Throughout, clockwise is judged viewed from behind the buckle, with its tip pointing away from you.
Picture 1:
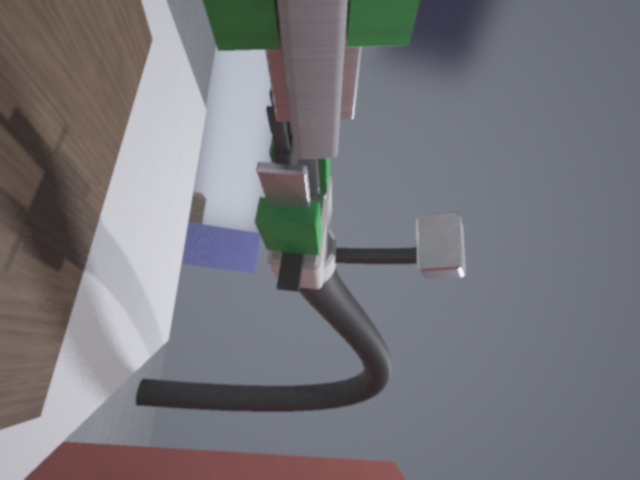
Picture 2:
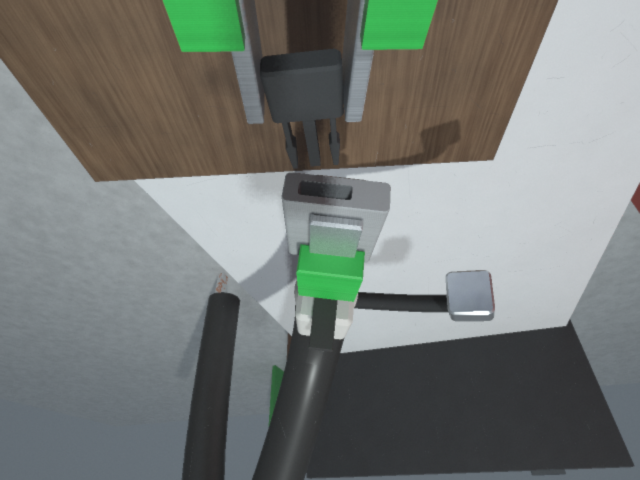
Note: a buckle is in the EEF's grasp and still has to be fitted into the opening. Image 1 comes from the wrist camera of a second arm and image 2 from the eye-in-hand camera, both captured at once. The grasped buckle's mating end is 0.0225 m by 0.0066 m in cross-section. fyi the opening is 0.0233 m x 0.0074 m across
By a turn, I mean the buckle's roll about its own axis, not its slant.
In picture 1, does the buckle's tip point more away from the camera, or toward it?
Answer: toward

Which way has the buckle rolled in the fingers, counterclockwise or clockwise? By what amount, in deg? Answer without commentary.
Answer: 0 deg

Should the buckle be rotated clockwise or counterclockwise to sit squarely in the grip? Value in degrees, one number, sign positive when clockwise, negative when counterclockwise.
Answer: 0
